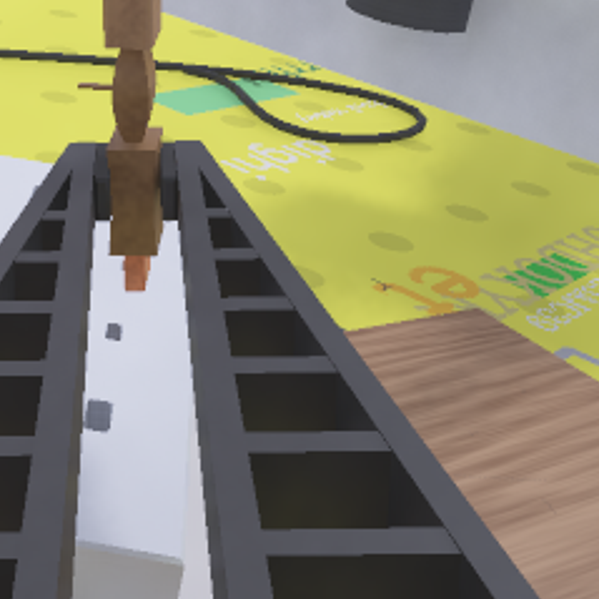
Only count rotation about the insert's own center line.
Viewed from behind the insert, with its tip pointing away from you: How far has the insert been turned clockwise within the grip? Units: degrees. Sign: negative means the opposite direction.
+7
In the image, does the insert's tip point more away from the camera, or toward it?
away
